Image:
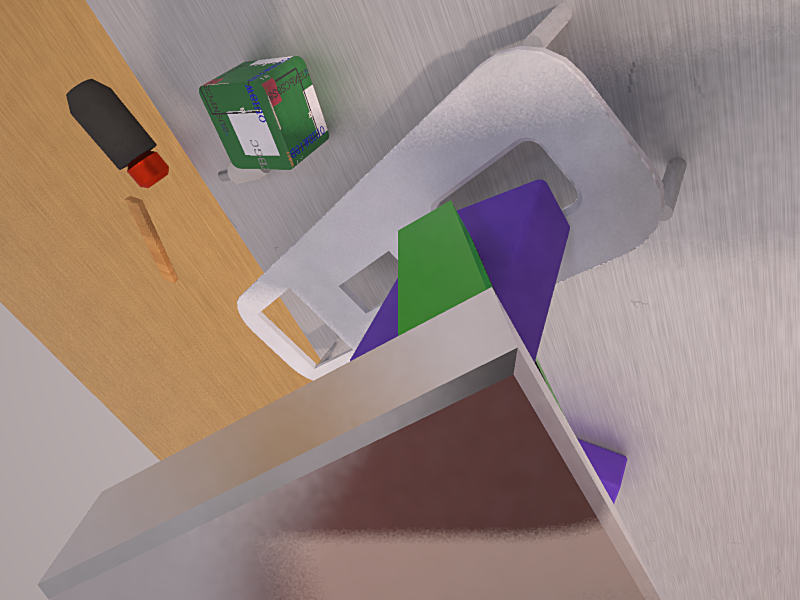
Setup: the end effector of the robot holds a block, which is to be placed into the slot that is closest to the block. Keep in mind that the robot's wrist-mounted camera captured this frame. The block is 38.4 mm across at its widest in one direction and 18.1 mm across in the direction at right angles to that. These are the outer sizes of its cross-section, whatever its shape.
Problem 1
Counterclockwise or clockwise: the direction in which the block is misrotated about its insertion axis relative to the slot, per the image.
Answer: clockwise
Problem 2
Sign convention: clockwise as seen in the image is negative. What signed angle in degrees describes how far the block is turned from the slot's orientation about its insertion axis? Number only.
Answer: -14
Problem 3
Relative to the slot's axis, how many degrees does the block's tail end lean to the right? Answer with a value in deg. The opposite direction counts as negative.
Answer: 6
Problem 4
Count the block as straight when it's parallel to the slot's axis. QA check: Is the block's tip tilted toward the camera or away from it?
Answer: The tip is tilted 3° away from the camera.
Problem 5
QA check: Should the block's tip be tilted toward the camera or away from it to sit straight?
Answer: The tip should be tilted 3° toward the camera.
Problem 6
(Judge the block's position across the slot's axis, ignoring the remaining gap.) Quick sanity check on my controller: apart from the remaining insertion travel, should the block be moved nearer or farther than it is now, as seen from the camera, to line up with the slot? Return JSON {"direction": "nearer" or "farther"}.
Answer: {"direction": "nearer"}
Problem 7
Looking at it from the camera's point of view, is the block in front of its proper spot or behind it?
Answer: behind
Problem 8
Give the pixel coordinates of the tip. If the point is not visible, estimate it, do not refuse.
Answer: (496, 224)
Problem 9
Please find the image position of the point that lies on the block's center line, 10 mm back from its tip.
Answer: (487, 245)
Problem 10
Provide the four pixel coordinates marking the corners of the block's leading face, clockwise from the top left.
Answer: (432, 221), (542, 179), (568, 227), (458, 261)
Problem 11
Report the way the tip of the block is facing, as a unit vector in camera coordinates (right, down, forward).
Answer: [0.36, -0.66, 0.66]
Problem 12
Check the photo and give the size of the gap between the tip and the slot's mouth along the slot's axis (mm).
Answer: 6 mm
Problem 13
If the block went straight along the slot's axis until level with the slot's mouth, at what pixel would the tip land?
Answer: (504, 213)
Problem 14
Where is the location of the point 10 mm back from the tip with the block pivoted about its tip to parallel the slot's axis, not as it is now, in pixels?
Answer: (483, 244)
